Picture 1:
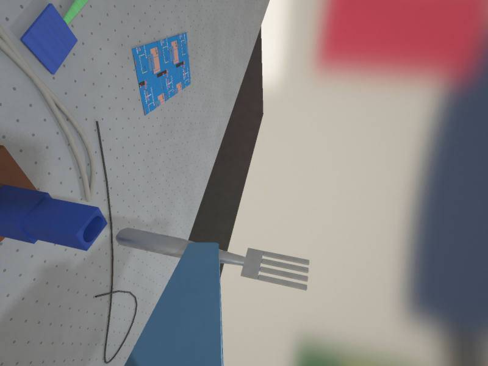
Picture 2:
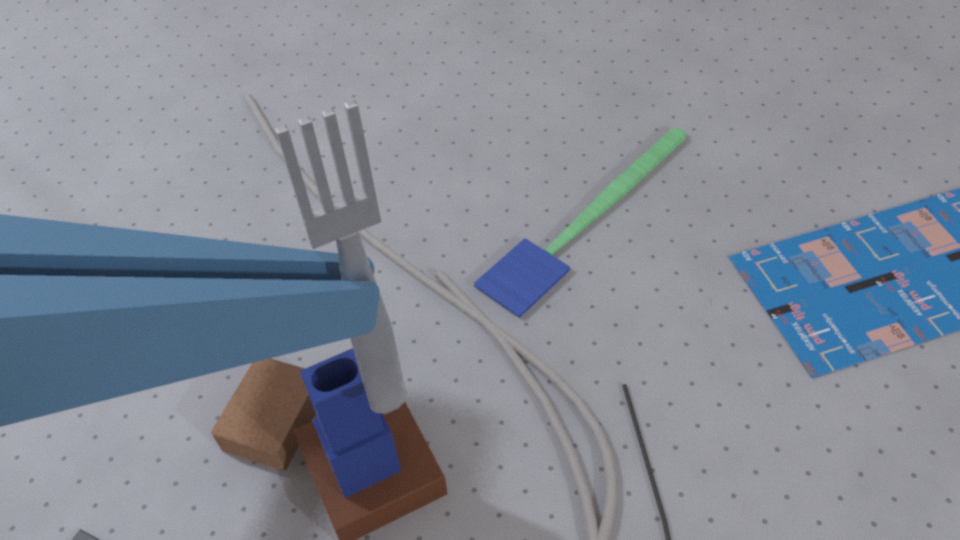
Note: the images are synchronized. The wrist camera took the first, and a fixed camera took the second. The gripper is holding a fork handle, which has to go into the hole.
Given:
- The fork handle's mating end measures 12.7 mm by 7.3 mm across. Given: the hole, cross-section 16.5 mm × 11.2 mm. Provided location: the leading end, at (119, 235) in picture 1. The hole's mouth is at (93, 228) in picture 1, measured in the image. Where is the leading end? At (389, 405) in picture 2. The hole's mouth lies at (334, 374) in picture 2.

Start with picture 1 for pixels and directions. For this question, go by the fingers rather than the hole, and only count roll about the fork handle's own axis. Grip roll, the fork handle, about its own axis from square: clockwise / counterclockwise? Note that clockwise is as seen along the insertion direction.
counterclockwise

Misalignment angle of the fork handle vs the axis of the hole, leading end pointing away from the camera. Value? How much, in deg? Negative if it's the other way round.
0

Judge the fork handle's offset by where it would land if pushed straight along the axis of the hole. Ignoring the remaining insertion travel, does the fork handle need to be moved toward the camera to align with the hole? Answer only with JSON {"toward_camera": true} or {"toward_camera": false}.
{"toward_camera": true}
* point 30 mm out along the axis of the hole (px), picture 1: (140, 238)
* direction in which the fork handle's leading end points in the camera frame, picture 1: [-0.97, -0.15, 0.19]
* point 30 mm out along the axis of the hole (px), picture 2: (318, 323)
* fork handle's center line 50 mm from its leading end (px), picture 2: (367, 316)
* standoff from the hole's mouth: 0.2 cm
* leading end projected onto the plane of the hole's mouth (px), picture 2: (390, 408)
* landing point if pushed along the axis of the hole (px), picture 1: (116, 234)

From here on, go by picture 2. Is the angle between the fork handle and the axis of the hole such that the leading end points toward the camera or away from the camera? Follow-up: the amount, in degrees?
0°

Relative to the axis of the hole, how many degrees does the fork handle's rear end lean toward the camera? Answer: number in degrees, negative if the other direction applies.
0
